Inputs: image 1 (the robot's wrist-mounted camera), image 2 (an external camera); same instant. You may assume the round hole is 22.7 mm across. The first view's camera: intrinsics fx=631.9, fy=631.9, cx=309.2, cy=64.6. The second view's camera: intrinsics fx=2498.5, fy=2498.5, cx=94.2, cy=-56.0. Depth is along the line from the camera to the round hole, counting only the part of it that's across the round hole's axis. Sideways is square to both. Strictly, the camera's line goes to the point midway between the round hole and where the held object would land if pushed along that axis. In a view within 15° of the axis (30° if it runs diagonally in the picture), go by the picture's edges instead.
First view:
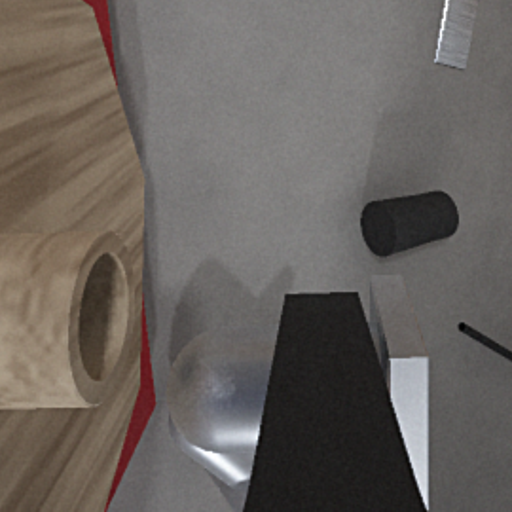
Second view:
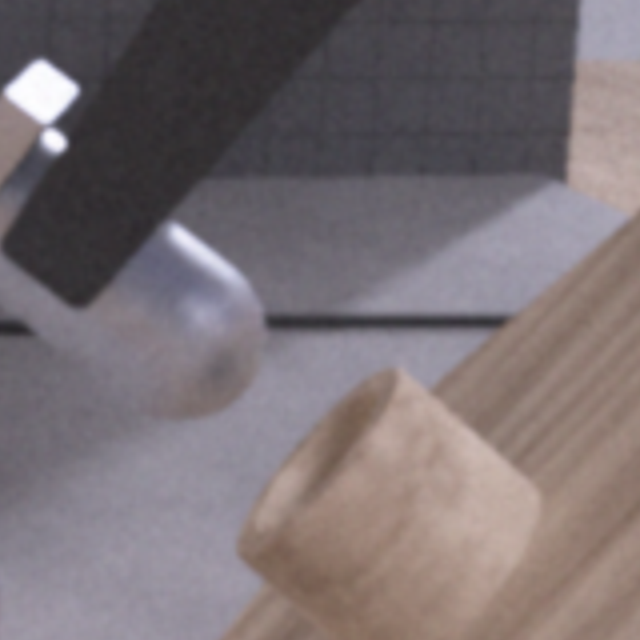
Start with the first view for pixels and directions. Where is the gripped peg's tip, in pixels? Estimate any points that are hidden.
(168, 389)
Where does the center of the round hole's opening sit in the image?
(105, 314)
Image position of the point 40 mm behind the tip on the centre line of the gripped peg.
(372, 382)
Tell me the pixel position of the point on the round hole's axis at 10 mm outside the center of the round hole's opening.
(157, 312)
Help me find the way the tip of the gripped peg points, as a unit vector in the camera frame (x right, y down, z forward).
[-1.00, 0.03, -0.01]
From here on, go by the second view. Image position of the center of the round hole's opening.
(316, 460)
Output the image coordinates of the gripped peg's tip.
(247, 386)
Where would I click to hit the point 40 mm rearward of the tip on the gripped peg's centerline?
(5, 201)
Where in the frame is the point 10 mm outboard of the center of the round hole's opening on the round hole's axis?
(256, 406)
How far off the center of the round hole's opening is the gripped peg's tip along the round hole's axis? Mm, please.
9.3 mm
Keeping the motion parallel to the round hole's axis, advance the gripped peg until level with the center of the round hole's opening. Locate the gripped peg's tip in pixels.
(300, 433)
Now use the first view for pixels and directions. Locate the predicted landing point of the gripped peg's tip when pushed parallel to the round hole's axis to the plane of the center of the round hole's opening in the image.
(122, 390)
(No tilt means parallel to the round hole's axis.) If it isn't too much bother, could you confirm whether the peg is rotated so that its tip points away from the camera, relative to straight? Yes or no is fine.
No
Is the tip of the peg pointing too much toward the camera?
Yes
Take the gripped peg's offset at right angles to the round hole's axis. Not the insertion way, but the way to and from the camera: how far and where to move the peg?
12.2 mm closer to the camera
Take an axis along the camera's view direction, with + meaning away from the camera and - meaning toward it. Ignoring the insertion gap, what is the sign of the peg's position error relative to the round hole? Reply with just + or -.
+
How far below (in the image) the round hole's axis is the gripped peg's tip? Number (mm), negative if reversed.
13.4
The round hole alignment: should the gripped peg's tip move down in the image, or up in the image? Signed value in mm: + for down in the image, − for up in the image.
-13.4
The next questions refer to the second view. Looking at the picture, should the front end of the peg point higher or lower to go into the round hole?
lower
